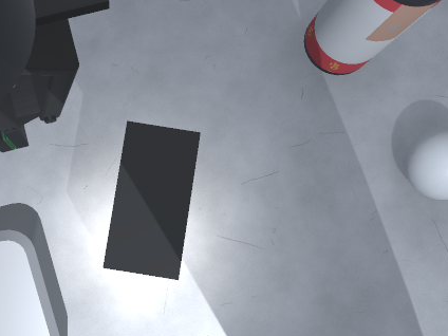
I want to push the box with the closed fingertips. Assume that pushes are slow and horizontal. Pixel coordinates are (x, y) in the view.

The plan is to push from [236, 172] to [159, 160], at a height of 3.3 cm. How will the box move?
It slides, and turns counterclockwise by about 45° (seen from above).
